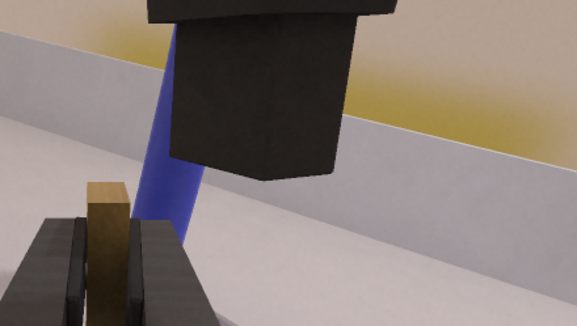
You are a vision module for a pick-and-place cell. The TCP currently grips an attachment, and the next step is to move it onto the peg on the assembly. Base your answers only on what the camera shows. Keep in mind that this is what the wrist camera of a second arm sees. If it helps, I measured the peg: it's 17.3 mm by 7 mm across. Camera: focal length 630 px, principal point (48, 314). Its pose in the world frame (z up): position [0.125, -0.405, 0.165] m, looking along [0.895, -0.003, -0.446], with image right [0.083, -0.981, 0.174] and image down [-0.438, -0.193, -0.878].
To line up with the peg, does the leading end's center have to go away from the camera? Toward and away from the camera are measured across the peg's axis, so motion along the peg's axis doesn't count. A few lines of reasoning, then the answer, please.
Leading end at (244, 164), peg at (107, 191)
Gap along the axis ≈ 8.3 mm
Pushed straight on, it lands at (238, 223)
Its miss has a component of 27.8 px toward the camera
Scale that way ≈ 1.45 px/mm
Offset = 27.8 / 1.45 = 19.2 mm
Answer: Yes
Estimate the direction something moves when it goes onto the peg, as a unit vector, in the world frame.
[-0.05, -0.19, -0.98]
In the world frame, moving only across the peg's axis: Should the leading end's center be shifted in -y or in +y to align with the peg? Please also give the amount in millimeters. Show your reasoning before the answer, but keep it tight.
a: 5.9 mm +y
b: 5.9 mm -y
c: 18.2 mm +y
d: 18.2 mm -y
Move right ≈ -20.7 mm, along [-0.10, -0.98, 0.20]
Move away from the camera ≈ 19.2 mm, along [0.99, -0.11, -0.03]
y: -20.7 × -0.98 + 19.2 × -0.11 = 18.2 mm
Answer: c
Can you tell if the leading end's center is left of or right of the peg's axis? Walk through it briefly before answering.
Leading end at (244, 164), peg at (107, 191)
Gap along the axis ≈ 8.3 mm
Pushed straight on, it lands at (238, 223)
Its miss has a component of 131.3 px right
Scale that way ≈ 6.35 px/mm
Offset = 131.3 / 6.35 = 20.7 mm
Answer: Right
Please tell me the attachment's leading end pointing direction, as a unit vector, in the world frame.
[-0.06, -0.20, -0.98]
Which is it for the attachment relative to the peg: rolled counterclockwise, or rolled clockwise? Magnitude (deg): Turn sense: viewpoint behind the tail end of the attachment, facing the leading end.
Counterclockwise, 24°
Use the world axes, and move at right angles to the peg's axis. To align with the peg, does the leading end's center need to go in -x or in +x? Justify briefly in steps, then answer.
Move right ≈ -20.7 mm, along [-0.10, -0.98, 0.20]
Move away from the camera ≈ 19.2 mm, along [0.99, -0.11, -0.03]
x: -20.7 × -0.1 + 19.2 × 0.99 = 21.1 mm
Answer: +x
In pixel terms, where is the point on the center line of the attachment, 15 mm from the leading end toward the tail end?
(256, 47)
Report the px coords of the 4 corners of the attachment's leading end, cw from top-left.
(166, 156), (230, 151), (336, 174), (262, 182)
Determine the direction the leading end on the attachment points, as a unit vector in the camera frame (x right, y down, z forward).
[0.02, 0.92, 0.39]
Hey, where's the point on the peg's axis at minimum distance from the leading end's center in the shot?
(108, 143)
